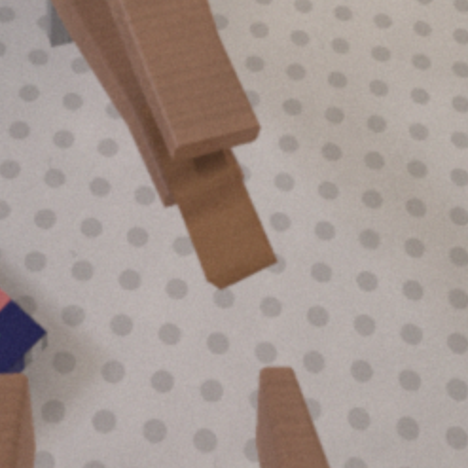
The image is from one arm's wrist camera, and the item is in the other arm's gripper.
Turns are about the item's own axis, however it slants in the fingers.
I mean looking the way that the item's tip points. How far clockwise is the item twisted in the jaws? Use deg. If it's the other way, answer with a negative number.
32
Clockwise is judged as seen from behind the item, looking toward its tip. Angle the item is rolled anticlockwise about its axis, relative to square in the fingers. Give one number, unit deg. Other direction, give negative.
-32
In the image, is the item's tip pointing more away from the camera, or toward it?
toward
